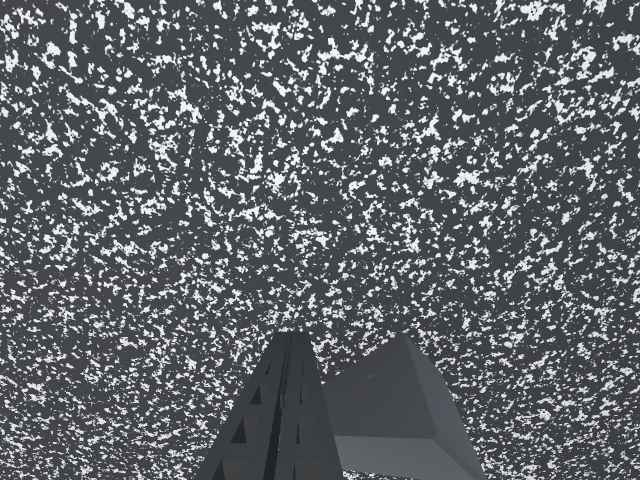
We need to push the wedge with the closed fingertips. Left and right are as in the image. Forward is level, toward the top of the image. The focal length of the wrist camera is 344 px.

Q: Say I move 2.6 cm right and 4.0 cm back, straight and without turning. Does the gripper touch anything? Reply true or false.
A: true

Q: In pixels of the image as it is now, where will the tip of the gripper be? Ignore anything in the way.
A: (366, 425)
